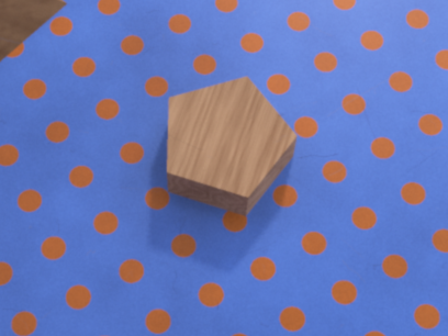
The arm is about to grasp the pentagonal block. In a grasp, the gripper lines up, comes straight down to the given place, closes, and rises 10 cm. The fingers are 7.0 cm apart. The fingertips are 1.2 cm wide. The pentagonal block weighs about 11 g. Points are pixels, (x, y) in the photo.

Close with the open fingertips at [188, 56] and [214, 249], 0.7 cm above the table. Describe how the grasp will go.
It's held firmly, and lifts cleanly.
